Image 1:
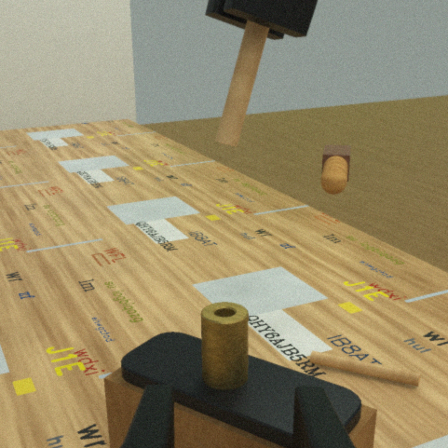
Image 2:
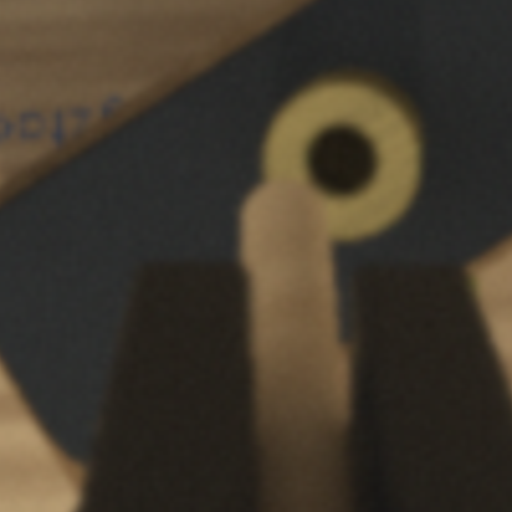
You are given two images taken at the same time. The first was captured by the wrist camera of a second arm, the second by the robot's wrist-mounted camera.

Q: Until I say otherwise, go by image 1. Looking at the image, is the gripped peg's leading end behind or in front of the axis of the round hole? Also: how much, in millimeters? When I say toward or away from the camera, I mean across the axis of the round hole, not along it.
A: 1.6 mm in front
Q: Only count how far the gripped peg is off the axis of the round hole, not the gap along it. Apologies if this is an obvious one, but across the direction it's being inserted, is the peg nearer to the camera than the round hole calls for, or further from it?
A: nearer
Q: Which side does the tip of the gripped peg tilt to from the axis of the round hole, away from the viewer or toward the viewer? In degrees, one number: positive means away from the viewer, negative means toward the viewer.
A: -12.4
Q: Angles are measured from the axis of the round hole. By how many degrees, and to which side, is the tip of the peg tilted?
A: 15.7° to the left
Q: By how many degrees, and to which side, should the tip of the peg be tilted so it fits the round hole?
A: 15.7° to the right
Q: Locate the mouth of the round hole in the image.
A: (224, 311)
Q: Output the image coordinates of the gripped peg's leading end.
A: (225, 144)
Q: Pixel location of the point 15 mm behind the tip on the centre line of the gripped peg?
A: (242, 83)
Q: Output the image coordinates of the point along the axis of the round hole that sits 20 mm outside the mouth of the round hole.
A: (224, 243)
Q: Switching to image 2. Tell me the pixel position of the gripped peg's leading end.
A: (284, 217)
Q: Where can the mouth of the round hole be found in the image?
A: (341, 160)
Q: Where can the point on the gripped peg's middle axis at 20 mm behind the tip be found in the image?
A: (293, 364)
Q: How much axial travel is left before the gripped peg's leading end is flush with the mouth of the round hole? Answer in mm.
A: 46.9 mm
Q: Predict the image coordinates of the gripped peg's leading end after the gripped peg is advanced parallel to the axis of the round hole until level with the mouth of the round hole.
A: (321, 159)
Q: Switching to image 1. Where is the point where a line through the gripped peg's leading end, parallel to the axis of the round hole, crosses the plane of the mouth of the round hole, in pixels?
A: (226, 314)
